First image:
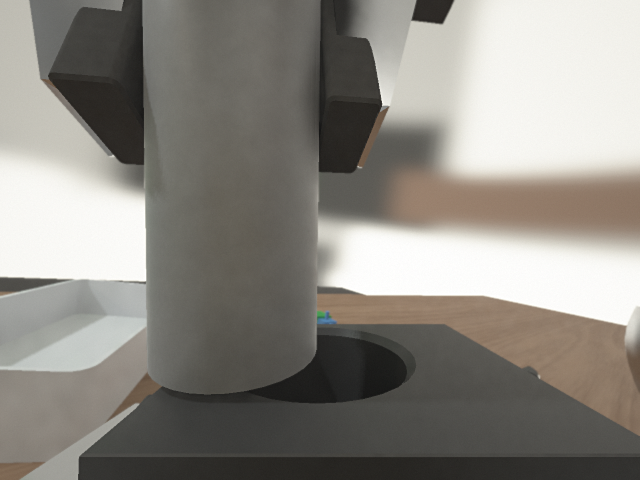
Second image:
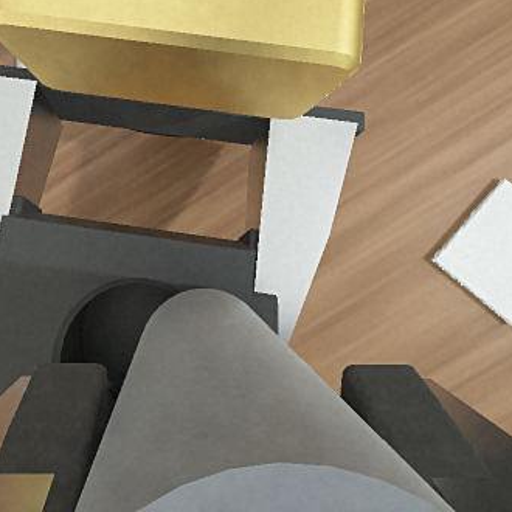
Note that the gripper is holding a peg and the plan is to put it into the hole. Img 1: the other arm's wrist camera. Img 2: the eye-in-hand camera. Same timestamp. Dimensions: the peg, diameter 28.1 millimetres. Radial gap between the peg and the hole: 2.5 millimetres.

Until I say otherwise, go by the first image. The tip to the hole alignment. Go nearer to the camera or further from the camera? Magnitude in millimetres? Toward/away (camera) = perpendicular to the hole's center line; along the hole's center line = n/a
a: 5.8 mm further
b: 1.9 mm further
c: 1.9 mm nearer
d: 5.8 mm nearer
b
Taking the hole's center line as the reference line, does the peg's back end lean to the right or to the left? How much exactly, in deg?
0°
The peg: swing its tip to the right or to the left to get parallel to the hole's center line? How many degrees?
0°
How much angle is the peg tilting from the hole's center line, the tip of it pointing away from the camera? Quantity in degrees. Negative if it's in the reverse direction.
4
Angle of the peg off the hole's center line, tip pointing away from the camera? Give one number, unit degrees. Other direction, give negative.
4
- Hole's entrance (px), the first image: (318, 352)
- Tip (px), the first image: (238, 348)
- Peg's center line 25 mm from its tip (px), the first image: (238, 209)
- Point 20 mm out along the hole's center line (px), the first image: (318, 250)
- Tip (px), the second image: (205, 358)
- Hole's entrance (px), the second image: (135, 364)
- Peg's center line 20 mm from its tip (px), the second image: (212, 393)
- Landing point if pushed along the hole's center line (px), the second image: (204, 355)
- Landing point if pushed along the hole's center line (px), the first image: (238, 360)
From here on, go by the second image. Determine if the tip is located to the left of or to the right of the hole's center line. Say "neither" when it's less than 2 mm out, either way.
Right
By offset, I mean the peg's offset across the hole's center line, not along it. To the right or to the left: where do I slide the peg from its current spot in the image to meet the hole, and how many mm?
To the left, 14.6 mm
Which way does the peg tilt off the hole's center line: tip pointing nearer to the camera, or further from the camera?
Further
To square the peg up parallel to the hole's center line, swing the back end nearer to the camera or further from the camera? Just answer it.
Further
